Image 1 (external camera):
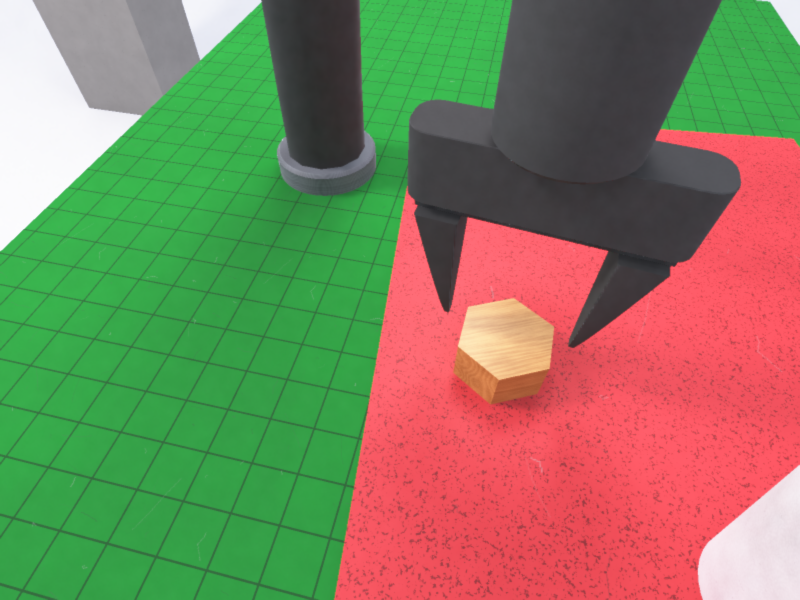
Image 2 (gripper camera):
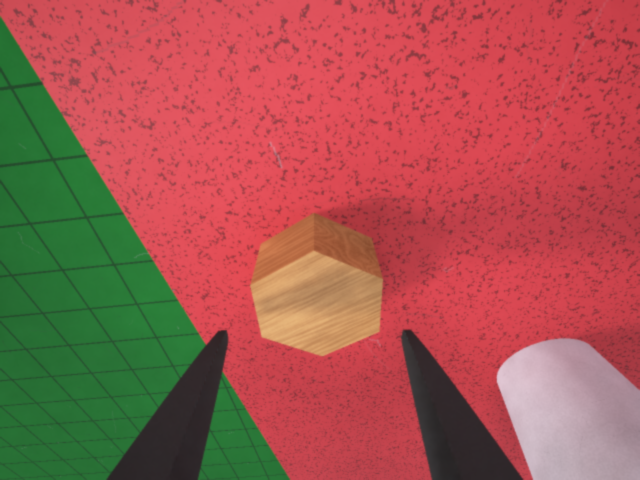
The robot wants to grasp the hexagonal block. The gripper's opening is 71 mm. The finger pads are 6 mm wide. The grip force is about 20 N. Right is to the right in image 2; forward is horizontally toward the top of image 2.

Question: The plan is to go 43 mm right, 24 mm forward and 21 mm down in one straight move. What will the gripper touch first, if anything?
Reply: The hexagonal block
